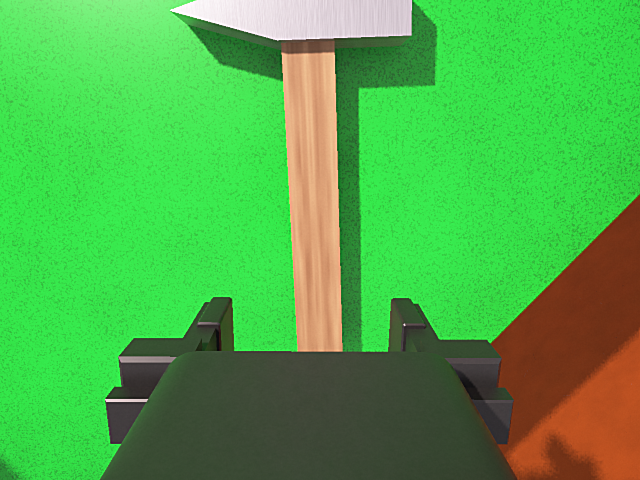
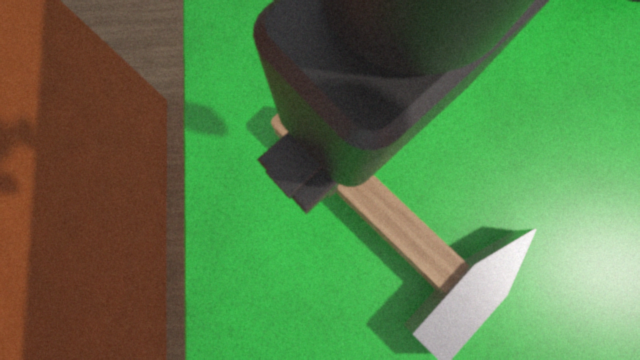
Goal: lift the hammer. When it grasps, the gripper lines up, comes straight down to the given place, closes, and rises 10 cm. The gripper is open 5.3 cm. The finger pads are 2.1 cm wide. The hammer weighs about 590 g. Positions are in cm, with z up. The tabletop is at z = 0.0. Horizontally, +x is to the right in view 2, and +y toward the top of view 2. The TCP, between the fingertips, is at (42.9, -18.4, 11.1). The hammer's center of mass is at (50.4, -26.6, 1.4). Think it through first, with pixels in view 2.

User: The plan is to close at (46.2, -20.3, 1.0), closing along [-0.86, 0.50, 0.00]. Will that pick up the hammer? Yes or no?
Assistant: Open fingertips: (360, 181) and (423, 216)
Their height above the table: 1.0 cm
Way in: a finger hits the hammer at (353, 191).
Answer: No
